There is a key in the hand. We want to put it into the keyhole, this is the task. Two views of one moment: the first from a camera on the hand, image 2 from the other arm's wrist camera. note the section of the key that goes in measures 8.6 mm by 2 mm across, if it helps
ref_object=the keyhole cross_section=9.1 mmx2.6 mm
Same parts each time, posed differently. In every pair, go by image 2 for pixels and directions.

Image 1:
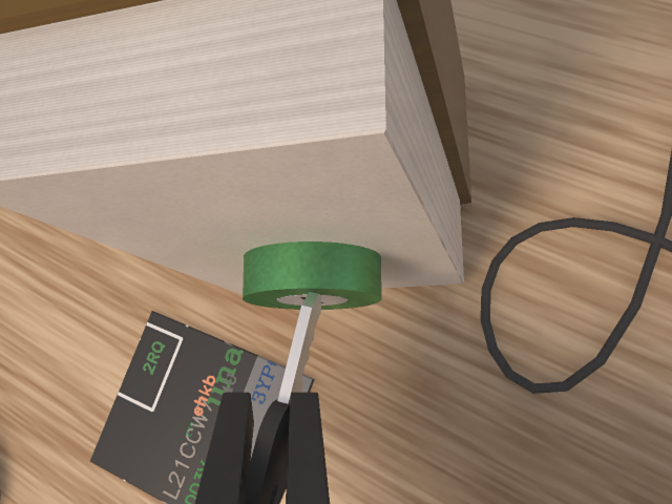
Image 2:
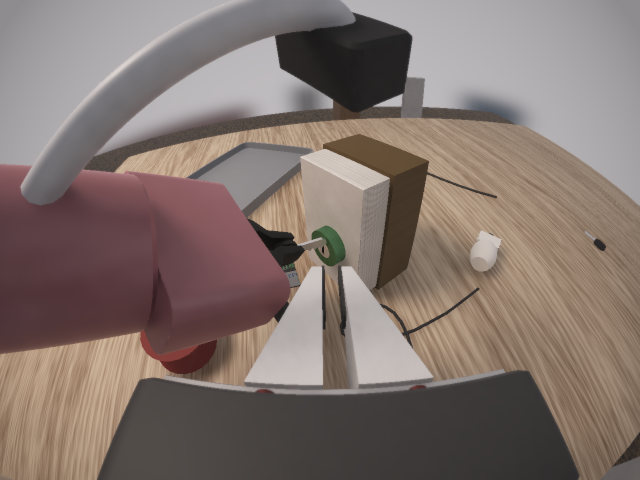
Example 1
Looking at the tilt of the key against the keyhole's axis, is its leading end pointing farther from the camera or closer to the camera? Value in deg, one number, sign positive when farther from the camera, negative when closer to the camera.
-10

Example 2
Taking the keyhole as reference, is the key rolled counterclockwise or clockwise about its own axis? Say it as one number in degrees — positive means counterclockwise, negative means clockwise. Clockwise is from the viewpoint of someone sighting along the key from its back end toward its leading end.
-7

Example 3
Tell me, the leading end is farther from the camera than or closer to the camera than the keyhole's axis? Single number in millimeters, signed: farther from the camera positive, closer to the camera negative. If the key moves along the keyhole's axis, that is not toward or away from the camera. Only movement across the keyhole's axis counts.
-10.2

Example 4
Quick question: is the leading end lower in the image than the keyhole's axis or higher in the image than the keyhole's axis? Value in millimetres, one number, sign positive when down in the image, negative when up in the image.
-3.8
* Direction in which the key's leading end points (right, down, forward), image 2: [0.92, -0.28, 0.28]

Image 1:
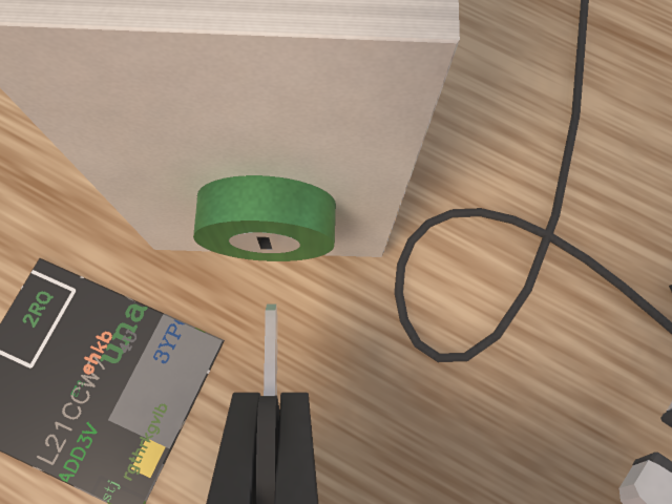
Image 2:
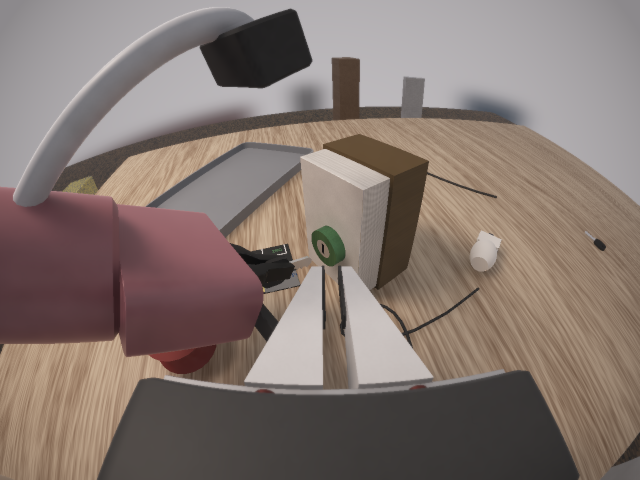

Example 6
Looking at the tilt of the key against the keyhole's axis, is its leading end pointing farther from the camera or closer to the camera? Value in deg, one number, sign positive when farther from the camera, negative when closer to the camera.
16

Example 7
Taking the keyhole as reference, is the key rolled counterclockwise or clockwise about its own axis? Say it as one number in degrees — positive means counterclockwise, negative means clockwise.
0

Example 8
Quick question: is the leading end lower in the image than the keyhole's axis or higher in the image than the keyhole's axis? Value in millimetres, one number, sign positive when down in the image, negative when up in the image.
3.0
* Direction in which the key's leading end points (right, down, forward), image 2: [0.73, -0.21, 0.65]

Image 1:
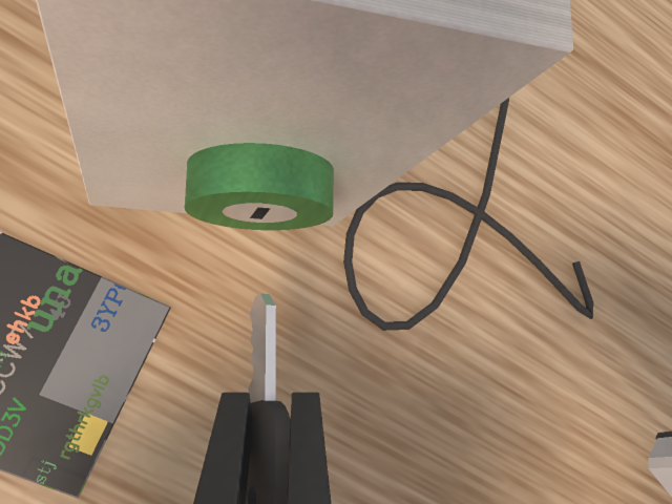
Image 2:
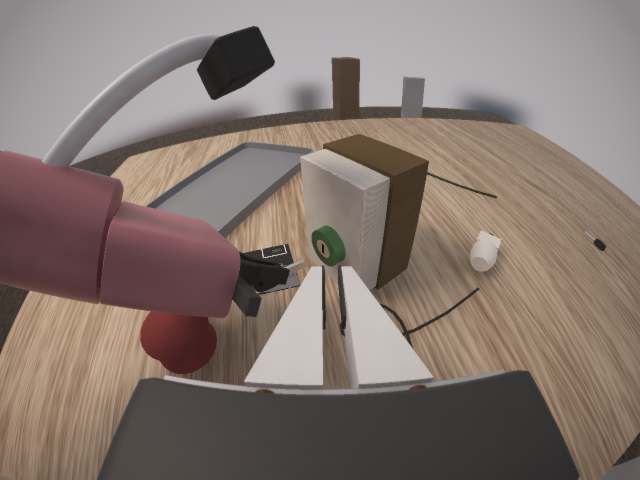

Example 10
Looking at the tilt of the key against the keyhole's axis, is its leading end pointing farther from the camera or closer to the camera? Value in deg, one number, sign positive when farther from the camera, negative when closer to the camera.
6

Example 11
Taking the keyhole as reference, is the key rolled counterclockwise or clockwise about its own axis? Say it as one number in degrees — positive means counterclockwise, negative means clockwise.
-11

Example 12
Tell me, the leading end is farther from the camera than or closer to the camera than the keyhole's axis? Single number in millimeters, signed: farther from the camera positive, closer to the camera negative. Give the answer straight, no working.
1.1

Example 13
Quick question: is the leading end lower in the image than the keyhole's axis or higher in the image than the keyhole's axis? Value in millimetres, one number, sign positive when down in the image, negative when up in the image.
3.2
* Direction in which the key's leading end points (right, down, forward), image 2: [0.79, -0.31, 0.52]

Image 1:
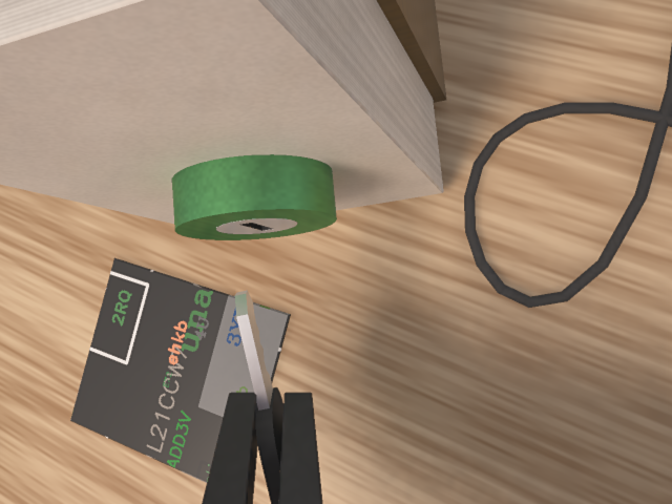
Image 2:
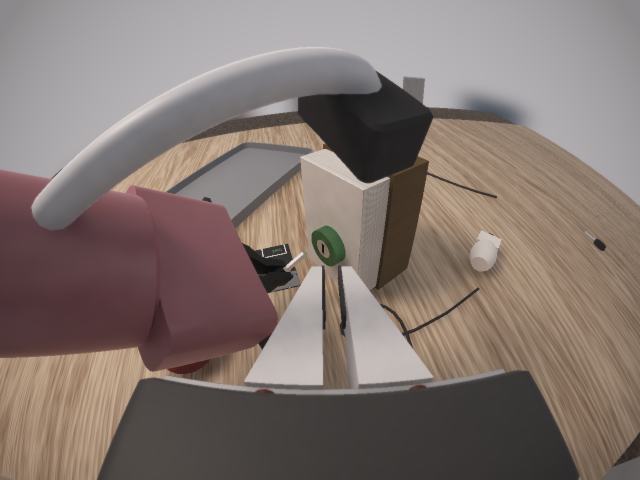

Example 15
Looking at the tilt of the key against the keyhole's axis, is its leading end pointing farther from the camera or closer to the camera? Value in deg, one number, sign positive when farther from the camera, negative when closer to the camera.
-14

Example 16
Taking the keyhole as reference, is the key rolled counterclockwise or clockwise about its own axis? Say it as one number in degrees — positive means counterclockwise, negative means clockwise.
-19

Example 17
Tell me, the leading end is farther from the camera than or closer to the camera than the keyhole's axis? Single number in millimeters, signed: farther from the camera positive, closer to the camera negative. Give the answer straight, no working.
1.9

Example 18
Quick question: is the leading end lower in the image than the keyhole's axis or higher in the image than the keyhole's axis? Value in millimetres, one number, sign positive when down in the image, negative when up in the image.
-3.3
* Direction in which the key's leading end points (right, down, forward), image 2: [0.74, -0.64, 0.22]
